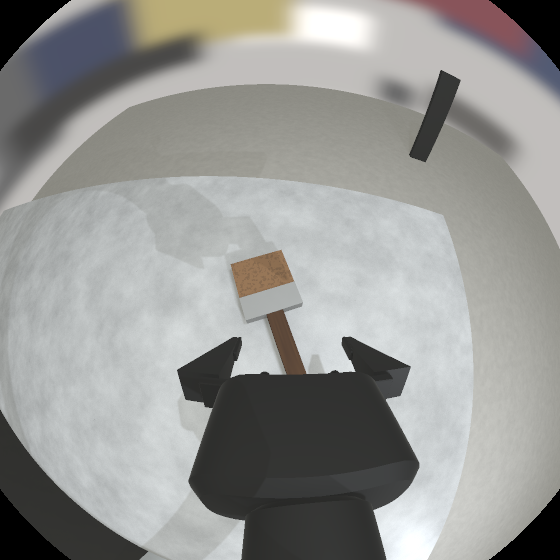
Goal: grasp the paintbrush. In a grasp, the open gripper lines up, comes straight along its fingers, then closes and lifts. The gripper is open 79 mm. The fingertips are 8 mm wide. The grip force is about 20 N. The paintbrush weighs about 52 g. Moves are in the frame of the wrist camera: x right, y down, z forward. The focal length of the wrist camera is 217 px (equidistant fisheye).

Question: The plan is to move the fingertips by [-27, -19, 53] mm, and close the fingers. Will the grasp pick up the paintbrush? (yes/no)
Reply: no

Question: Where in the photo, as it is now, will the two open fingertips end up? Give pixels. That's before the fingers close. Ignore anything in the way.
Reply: [224, 307] and [302, 308]

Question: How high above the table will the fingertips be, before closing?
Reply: 20 mm

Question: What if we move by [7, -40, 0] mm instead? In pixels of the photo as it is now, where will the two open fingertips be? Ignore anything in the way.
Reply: [249, 290] and [351, 290]

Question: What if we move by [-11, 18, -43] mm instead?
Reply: [214, 384] and [341, 385]
